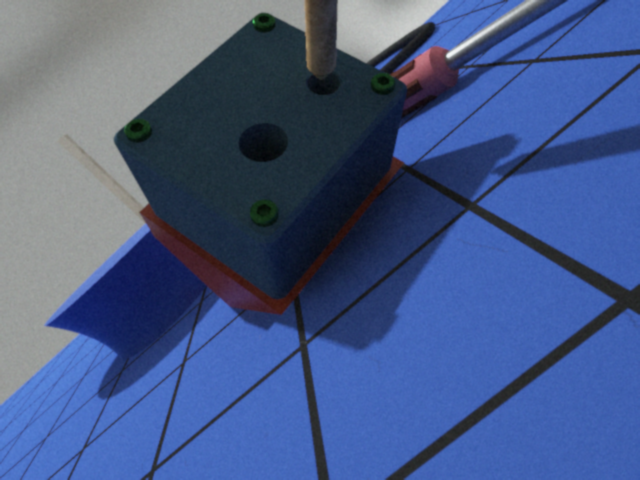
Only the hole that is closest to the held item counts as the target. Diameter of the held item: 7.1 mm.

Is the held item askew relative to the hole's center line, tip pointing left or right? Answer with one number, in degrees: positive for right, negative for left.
0.4

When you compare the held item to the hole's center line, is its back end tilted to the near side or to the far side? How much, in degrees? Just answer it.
far side, 0.1°

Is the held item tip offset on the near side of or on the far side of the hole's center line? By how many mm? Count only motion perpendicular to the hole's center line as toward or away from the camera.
far side, 0.1 mm
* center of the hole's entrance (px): [323, 81]
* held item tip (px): [321, 77]
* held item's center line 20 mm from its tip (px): [321, 6]
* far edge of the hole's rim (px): [323, 70]
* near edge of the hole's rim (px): [323, 93]
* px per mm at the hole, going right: 3.9
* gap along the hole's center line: 1.2 mm
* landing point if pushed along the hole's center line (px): [321, 81]
